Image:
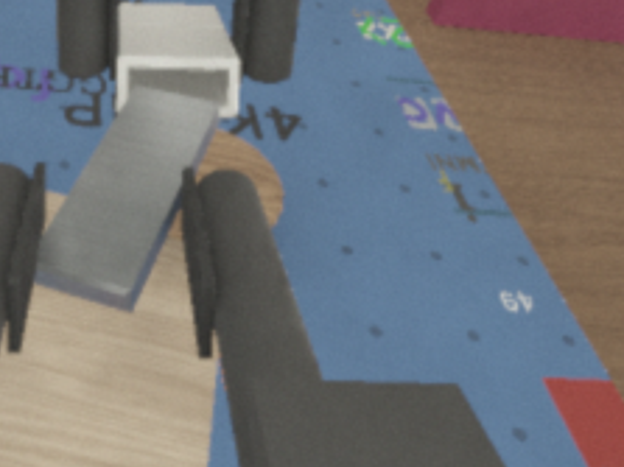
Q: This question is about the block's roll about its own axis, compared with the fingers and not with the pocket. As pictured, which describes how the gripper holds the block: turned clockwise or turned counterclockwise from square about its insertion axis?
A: It's held turned counterclockwise from square.
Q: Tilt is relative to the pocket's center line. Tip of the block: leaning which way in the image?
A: Right
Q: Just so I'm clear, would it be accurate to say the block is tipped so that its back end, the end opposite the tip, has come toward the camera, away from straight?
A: No
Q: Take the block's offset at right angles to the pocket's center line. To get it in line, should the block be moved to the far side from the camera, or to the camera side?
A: To the camera side, 2 mm.
